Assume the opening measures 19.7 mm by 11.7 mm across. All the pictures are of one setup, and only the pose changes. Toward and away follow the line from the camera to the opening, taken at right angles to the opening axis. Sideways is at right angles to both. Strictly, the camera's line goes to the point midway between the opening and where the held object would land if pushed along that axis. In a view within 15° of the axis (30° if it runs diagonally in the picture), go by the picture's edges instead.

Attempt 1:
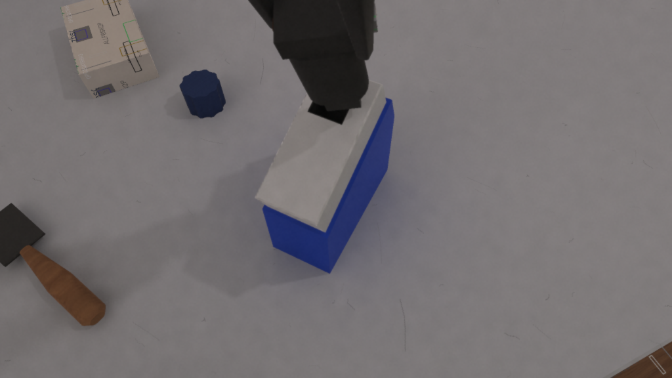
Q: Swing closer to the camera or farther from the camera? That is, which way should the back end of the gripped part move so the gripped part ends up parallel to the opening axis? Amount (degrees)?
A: 0 deg
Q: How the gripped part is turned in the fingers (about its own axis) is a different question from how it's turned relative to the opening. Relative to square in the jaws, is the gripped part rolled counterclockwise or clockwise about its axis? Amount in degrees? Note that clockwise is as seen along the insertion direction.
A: 27 deg counterclockwise
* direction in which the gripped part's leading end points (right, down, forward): [0.17, 0.24, 0.95]

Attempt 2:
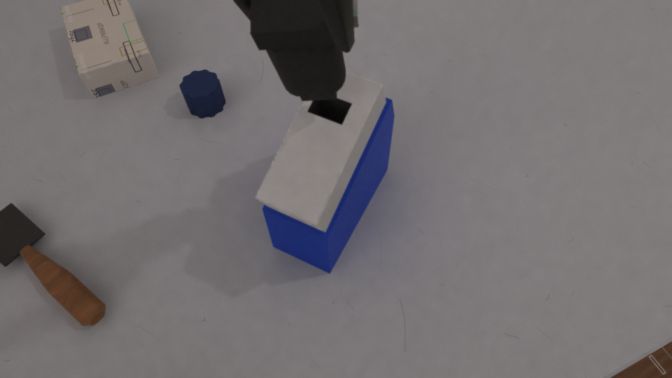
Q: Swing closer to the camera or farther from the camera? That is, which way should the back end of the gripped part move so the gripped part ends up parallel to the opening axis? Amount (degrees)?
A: 4 deg farther
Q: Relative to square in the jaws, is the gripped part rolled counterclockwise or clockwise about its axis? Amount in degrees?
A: 26 deg counterclockwise
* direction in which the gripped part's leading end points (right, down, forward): [0.10, 0.20, 0.98]

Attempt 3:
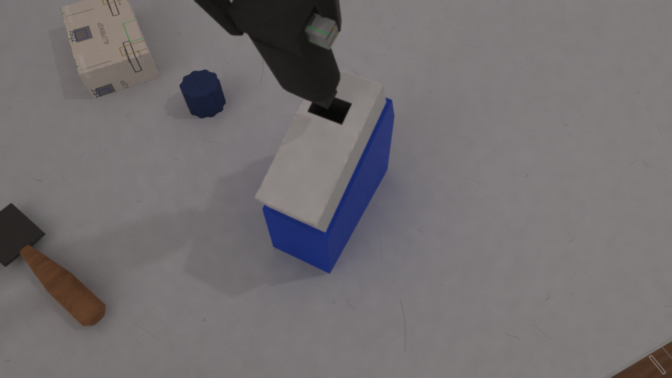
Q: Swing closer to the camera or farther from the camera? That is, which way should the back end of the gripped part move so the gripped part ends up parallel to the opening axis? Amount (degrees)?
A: 0 deg
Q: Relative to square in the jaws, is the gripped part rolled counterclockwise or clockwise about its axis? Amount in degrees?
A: 23 deg clockwise
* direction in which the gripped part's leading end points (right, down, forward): [0.18, 0.24, 0.95]

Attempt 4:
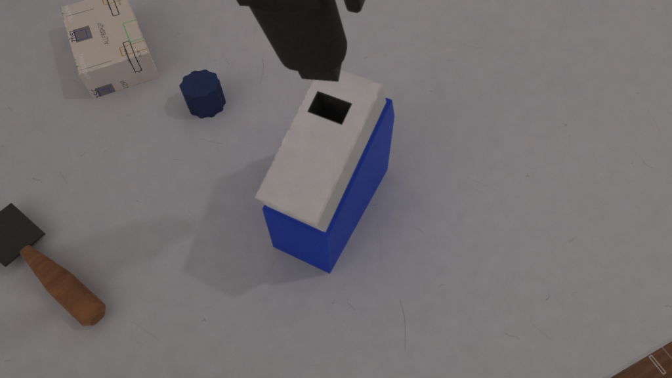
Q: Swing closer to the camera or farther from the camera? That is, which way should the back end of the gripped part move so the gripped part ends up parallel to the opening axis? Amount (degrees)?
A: 0 deg
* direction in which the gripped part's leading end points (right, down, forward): [0.18, 0.24, 0.95]

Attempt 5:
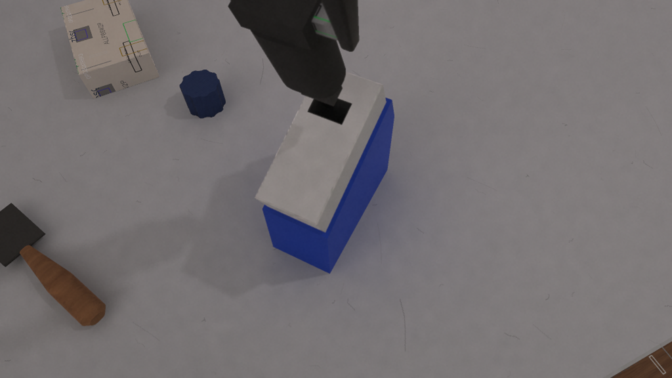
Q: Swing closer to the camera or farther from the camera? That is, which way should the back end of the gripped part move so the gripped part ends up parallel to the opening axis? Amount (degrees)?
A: 0 deg
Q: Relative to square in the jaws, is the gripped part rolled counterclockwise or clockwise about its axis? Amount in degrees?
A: 2 deg counterclockwise
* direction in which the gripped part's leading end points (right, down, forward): [0.18, 0.24, 0.95]

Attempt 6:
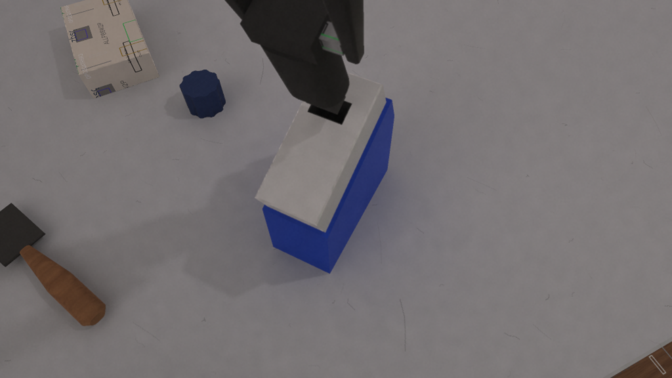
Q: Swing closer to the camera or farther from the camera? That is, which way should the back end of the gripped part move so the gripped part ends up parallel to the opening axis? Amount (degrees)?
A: 0 deg
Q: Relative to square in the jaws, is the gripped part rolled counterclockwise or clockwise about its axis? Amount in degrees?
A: 0 deg
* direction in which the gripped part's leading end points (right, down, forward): [0.18, 0.24, 0.95]
